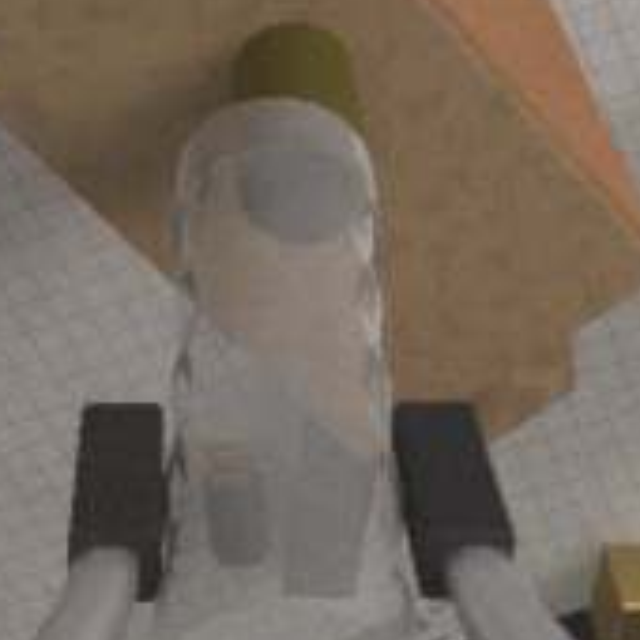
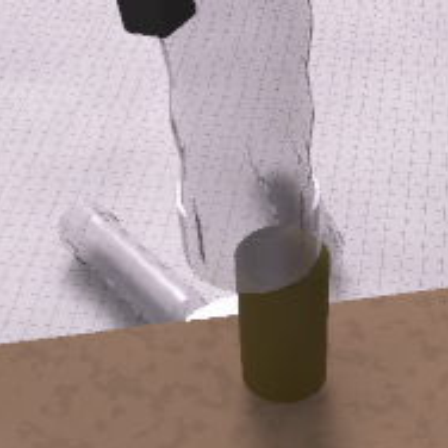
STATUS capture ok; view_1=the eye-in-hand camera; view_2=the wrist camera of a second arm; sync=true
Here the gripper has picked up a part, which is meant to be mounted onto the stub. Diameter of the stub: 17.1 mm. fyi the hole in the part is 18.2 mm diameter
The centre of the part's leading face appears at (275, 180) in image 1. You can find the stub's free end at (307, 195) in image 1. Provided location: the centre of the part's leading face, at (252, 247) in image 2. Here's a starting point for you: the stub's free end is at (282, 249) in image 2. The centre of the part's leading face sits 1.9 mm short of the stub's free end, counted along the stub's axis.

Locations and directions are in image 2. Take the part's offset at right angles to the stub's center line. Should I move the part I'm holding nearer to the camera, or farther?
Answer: I should move it farther.
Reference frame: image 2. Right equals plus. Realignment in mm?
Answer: 5.2 mm
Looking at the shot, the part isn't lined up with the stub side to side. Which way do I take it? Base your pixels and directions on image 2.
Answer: Right
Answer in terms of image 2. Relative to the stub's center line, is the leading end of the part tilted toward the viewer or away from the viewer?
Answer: Away
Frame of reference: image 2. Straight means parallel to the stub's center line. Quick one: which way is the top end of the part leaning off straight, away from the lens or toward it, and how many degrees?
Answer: Toward the lens, 2°
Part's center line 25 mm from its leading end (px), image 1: (277, 309)
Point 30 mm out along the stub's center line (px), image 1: (327, 354)
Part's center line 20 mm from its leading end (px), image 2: (244, 144)
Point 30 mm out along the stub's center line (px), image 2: (279, 85)
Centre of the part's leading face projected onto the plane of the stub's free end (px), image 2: (252, 256)
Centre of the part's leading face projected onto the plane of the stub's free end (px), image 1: (274, 171)
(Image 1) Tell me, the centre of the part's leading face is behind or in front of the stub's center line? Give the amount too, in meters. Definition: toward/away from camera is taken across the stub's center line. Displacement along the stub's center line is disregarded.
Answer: 0.0040 m in front
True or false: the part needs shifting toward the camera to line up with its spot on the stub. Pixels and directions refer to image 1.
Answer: False
